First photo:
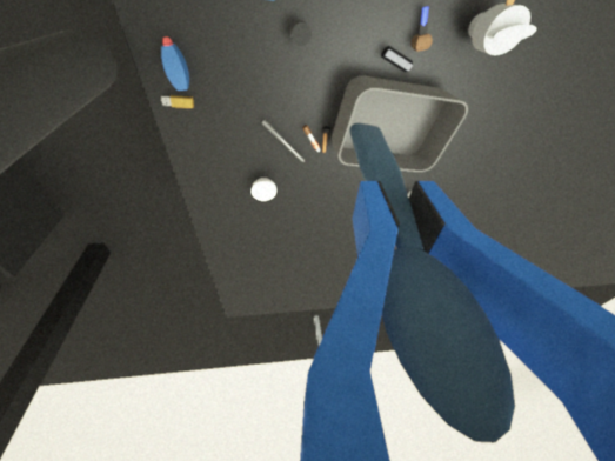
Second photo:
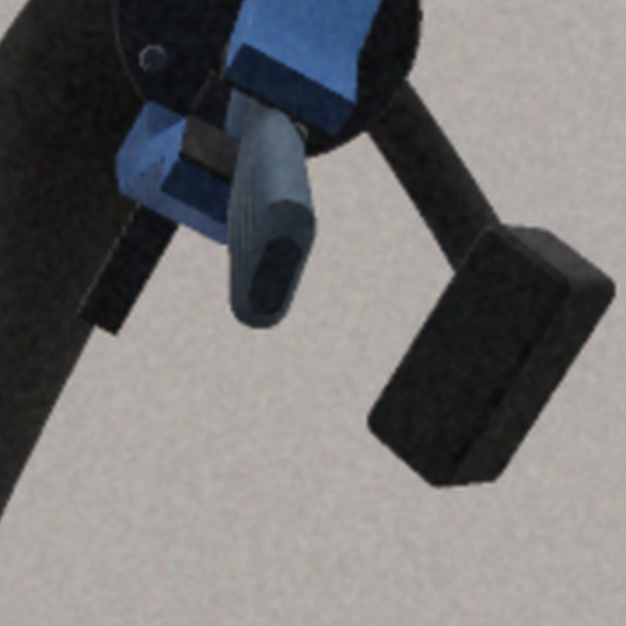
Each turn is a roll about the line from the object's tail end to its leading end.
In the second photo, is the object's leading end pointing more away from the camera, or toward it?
Toward
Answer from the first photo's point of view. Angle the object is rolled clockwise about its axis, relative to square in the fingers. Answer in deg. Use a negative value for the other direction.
9.8
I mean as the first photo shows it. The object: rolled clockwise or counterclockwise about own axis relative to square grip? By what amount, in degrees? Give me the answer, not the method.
Clockwise, 9.8°
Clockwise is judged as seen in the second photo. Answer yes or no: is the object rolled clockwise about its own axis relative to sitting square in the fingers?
No
